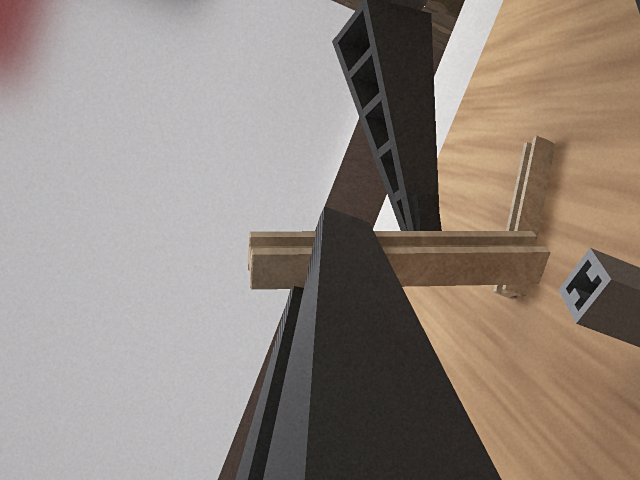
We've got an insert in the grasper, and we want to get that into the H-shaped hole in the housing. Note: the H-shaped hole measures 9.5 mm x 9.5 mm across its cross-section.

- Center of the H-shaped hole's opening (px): [583, 284]
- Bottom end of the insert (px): [536, 257]
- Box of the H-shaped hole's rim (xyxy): [567, 261, 600, 308]
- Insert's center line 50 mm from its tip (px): [332, 259]
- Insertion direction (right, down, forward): [0.92, 0.34, 0.17]
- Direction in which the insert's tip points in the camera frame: [0.98, 0.00, 0.19]
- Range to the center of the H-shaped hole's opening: 16.3 cm
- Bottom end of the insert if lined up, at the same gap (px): [535, 266]
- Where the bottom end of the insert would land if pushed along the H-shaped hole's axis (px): [584, 275]
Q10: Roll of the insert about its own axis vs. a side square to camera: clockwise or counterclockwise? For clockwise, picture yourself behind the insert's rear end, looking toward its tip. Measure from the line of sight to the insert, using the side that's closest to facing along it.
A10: Clockwise
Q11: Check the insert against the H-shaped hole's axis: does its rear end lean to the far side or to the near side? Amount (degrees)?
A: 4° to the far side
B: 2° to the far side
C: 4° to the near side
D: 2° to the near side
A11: C
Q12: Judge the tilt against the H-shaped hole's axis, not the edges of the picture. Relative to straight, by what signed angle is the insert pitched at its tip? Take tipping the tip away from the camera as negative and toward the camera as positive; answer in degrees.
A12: -4°
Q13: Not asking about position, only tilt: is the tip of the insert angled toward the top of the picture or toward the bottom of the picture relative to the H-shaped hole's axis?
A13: Up
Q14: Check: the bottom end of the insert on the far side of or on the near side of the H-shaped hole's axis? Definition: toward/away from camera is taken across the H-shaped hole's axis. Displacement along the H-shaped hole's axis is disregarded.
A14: Far side
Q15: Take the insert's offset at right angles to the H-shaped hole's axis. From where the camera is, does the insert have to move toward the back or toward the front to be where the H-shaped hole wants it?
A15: front
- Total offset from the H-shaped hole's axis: 2 mm
